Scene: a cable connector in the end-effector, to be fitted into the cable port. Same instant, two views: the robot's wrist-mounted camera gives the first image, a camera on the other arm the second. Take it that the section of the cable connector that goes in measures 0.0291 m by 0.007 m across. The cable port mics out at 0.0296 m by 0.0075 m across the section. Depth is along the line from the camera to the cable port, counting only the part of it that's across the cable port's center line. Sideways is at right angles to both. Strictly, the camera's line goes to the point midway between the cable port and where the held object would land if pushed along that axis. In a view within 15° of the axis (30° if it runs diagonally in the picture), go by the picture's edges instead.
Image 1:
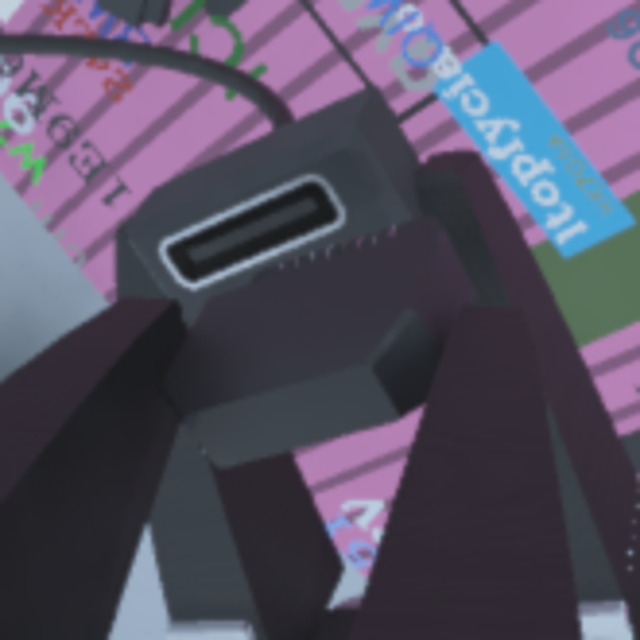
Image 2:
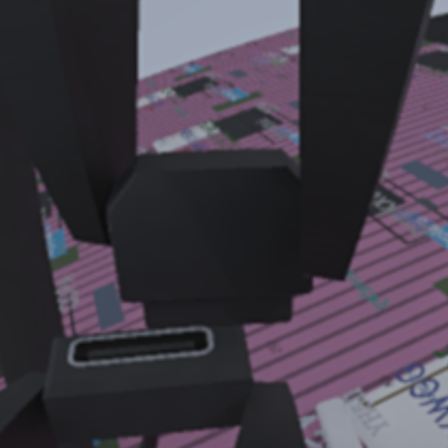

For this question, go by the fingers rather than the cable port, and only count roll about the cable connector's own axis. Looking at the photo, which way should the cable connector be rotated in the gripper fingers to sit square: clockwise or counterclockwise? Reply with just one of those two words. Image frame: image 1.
clockwise
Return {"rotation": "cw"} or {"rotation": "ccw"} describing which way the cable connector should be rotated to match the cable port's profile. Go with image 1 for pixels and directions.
{"rotation": "ccw"}
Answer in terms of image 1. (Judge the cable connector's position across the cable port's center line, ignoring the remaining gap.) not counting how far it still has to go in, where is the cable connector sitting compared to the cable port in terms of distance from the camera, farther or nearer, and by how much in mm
nearer, 11 mm
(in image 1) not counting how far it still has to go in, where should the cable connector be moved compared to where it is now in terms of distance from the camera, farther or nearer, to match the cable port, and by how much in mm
farther, 11 mm
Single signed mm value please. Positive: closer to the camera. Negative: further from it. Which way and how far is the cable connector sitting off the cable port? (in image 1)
11
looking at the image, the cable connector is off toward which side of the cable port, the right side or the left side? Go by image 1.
the right side
